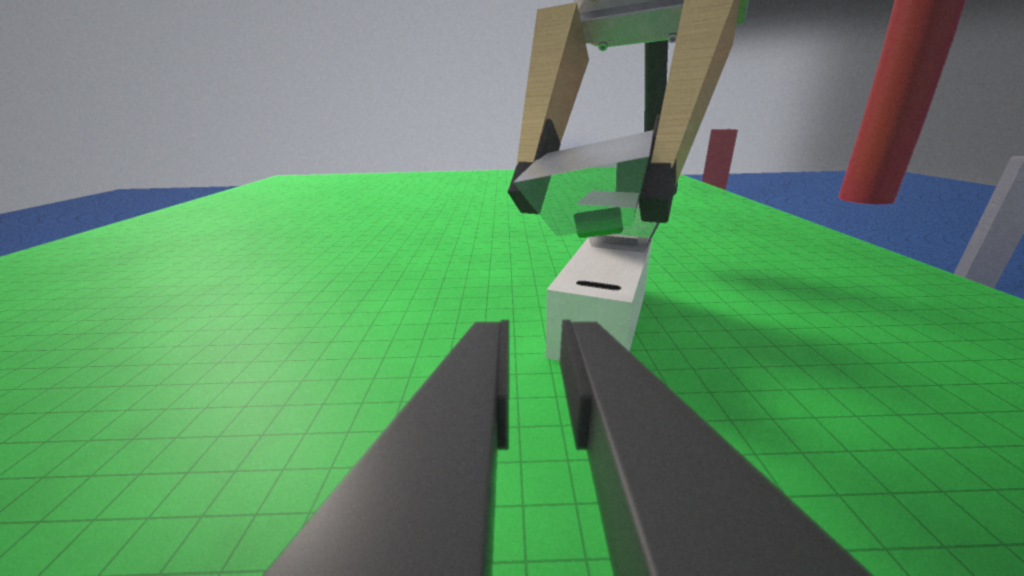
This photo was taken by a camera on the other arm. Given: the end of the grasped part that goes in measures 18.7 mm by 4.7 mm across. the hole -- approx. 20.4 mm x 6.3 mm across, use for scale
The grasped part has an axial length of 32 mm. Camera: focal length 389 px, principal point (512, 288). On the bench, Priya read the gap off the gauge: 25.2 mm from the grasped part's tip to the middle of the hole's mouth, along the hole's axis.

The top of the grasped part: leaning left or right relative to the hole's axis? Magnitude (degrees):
Left, 13°
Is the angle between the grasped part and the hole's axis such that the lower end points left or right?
Right
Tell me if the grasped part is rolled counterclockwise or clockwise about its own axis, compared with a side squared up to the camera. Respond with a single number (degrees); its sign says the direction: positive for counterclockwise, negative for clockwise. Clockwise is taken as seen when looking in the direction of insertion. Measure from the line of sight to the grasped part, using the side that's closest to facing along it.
-12
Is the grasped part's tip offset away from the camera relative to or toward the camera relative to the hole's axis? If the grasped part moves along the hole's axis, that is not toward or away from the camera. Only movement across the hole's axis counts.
Toward
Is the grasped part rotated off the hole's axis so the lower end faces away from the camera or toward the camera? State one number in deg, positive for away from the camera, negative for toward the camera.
7
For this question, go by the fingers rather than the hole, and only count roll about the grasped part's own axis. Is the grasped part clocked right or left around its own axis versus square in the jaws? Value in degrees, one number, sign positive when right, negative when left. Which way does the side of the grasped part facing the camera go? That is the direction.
8
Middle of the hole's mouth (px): (598, 285)
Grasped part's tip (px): (600, 233)
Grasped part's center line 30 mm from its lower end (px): (587, 160)
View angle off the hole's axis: 66°
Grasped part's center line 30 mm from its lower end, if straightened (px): (606, 157)
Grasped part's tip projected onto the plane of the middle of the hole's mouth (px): (596, 289)
